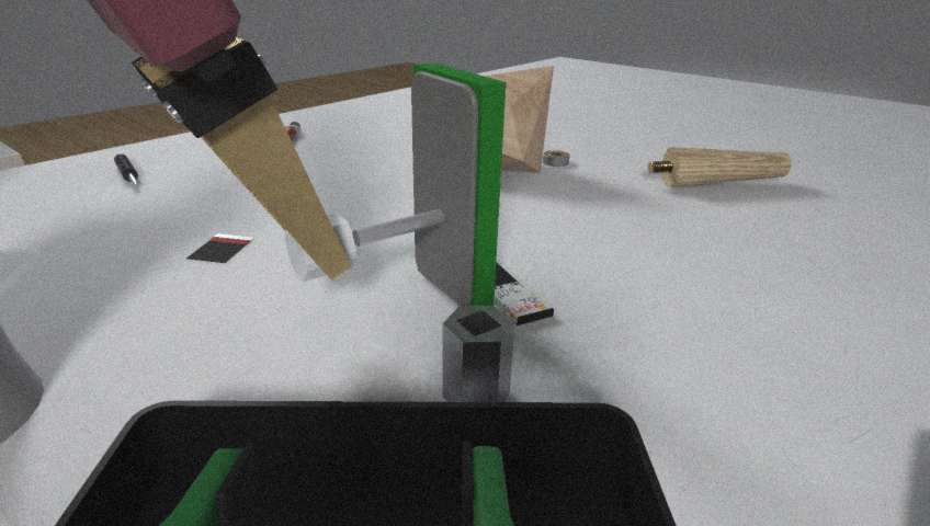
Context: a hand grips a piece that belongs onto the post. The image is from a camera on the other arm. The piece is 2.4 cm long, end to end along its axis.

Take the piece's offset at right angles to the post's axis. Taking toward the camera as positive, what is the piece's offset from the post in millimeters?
-2.2 mm
